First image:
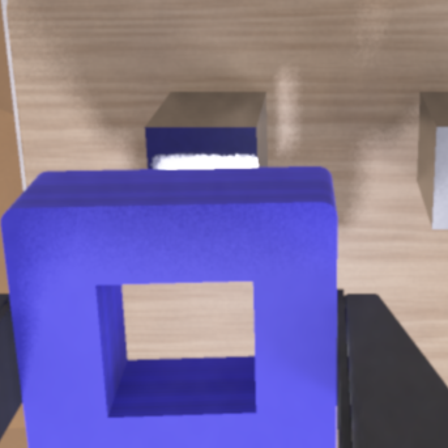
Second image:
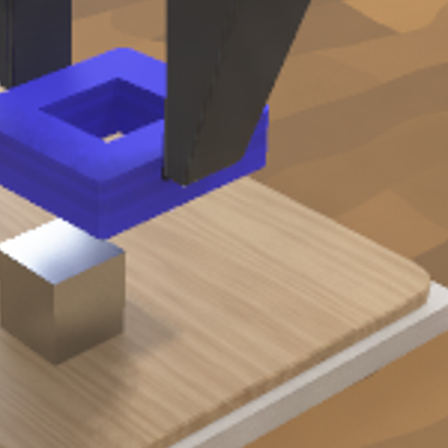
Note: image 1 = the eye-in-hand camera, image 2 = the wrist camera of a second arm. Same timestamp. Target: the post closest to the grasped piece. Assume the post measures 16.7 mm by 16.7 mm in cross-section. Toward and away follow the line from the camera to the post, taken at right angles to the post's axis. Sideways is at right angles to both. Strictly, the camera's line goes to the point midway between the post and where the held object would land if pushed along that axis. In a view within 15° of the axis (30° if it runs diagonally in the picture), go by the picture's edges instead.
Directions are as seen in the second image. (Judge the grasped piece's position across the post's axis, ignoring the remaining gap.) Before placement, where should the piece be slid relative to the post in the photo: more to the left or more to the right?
It should be slid more to the left.
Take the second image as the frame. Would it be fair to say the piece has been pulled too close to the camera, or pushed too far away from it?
pushed
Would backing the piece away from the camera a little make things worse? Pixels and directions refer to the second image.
Yes
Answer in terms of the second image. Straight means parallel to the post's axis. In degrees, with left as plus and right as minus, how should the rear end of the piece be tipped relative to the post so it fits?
-2°
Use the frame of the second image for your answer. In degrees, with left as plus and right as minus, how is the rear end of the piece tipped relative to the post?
+2°
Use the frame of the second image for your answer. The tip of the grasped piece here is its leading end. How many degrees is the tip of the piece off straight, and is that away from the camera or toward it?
2°, toward the camera
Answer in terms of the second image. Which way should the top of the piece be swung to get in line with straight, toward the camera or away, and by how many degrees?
Toward the camera, 2°
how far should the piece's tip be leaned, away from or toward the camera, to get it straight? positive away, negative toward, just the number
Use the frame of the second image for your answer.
+2°
